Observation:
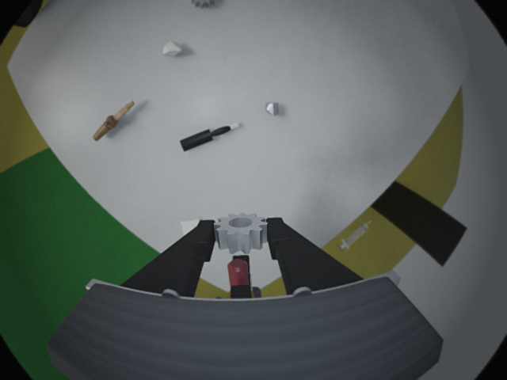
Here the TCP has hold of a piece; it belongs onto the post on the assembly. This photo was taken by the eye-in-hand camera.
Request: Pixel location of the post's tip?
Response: [237, 262]

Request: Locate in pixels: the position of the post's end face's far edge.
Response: [237, 258]

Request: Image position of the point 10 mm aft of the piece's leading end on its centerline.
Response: [240, 225]

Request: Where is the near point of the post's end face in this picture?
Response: [237, 267]

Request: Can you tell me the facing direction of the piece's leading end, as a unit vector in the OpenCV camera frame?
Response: [0.03, 0.97, 0.25]

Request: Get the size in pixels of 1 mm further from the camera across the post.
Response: 0.9

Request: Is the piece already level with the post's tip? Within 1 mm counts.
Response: No

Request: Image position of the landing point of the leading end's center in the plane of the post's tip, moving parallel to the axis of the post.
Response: [243, 263]

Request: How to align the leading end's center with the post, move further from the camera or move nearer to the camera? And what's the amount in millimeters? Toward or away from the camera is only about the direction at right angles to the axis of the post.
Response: 0.9 mm further
